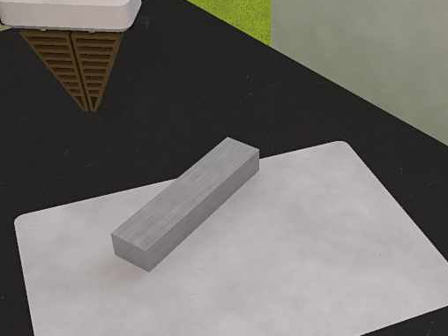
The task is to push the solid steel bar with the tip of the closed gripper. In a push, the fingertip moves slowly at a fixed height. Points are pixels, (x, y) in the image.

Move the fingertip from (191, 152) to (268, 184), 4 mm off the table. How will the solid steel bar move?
It slides, and turns clockwise by about 40° (seen from above).
